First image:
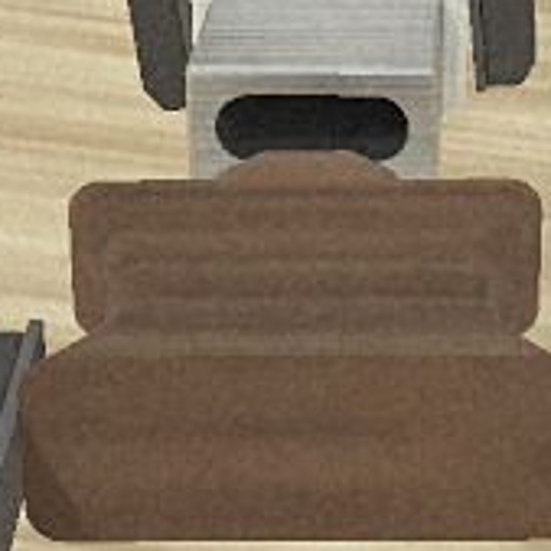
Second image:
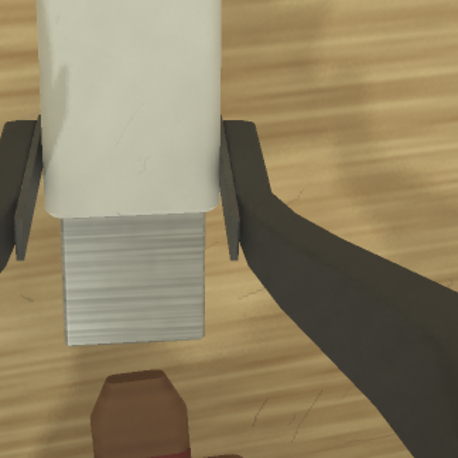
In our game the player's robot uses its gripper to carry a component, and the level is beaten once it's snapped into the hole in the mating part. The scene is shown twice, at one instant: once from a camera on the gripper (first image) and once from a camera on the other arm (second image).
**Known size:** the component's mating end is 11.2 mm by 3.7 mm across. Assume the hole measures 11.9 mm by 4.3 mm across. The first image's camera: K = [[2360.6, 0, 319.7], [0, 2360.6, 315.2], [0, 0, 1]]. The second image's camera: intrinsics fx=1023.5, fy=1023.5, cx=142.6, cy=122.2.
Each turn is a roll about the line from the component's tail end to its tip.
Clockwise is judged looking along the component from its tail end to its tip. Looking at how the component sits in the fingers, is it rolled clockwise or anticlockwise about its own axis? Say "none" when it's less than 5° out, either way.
none
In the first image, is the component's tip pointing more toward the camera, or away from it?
away
